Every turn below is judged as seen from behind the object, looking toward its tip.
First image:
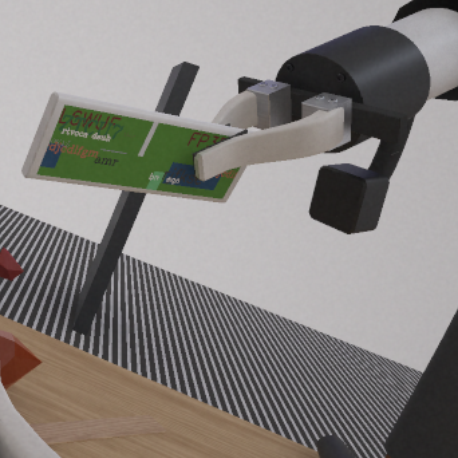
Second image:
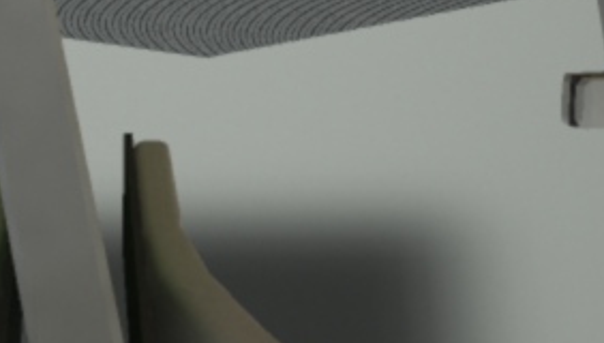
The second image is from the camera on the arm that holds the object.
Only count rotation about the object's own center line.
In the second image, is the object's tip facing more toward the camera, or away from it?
away
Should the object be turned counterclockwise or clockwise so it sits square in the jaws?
clockwise
